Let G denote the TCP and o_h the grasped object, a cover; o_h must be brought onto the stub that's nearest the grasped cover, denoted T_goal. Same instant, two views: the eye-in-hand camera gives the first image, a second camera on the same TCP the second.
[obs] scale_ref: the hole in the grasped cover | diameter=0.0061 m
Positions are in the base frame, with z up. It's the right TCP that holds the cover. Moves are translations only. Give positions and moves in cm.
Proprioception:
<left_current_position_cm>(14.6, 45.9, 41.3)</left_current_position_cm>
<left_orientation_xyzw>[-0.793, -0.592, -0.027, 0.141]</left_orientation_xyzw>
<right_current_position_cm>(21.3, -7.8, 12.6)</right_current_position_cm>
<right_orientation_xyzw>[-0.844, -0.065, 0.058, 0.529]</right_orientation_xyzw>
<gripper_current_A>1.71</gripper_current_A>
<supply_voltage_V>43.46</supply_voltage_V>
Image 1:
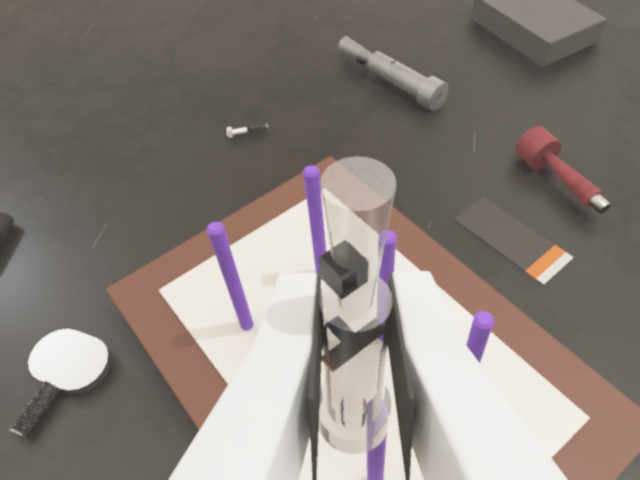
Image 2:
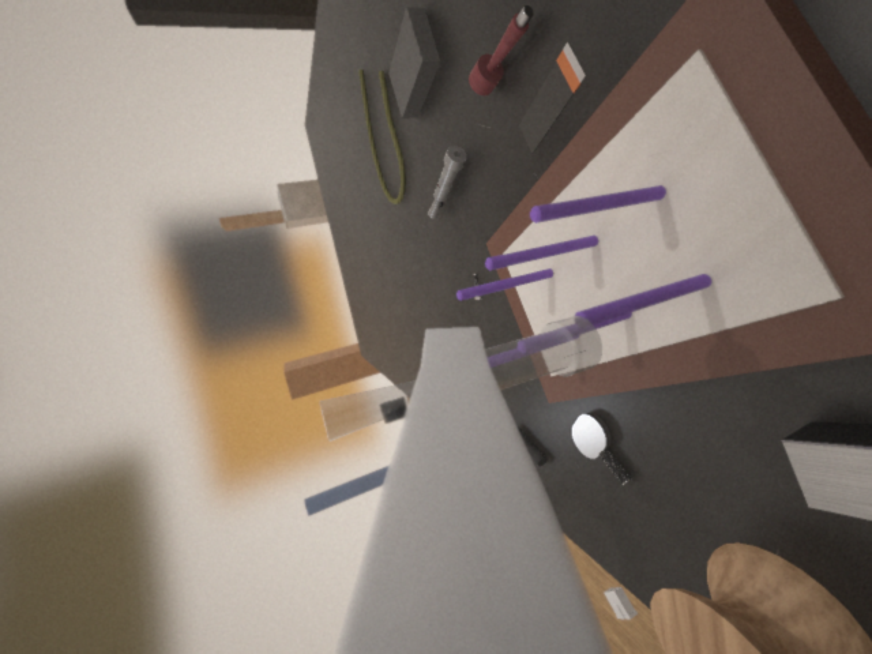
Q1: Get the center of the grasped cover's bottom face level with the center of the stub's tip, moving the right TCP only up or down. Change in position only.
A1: (0.0, 0.0, -0.1)
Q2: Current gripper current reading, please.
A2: 1.71 A
